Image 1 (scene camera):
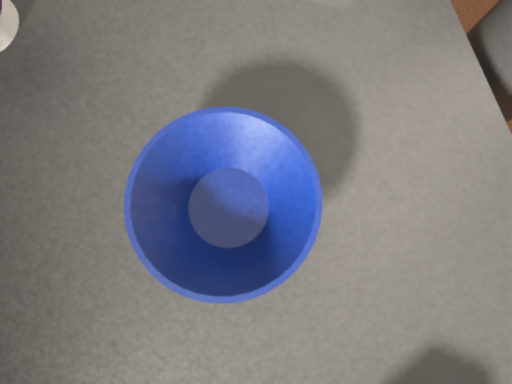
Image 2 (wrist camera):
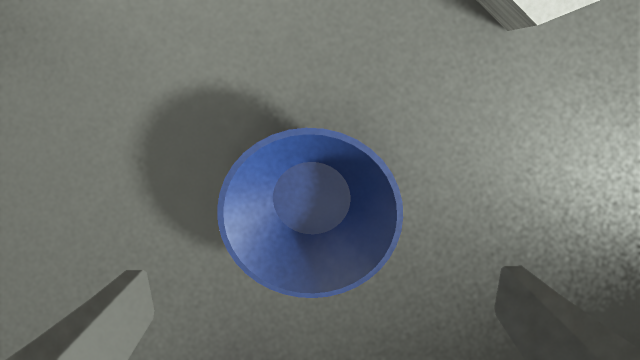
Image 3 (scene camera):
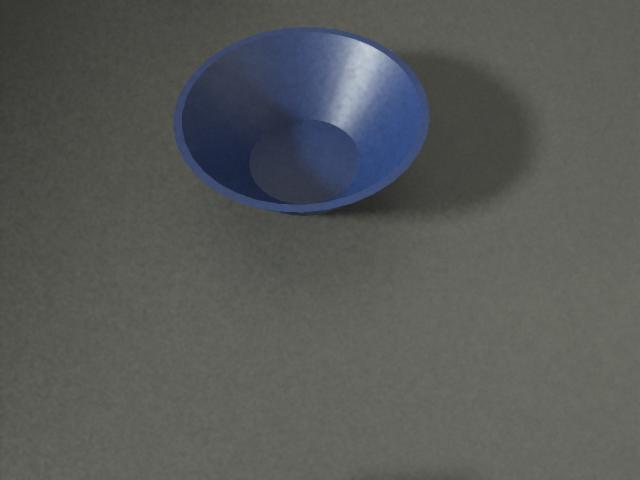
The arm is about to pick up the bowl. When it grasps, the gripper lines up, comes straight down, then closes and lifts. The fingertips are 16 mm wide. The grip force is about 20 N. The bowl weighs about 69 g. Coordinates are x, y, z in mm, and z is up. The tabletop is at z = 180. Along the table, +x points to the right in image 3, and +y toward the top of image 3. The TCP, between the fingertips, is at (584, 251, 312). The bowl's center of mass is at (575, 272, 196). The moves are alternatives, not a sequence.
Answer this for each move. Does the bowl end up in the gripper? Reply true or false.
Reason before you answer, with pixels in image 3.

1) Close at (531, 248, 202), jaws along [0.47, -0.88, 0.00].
Open fingertips: (157, 103) and (245, 268)
Their height above the table: 22 mm
Way in: clear.
The fingers overlap it by 15 mm from their tips.
They meet a corner or a slope.
That's too steep for friction to hold.
Answer: false

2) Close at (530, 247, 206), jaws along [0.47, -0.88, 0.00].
Open fingertips: (152, 98) and (240, 265)
Their height above the table: 26 mm
Way in: clear.
The fingers overlap it by 10 mm from their tips.
They only catch its edge, so the first finger pushes it aside.
Answer: false
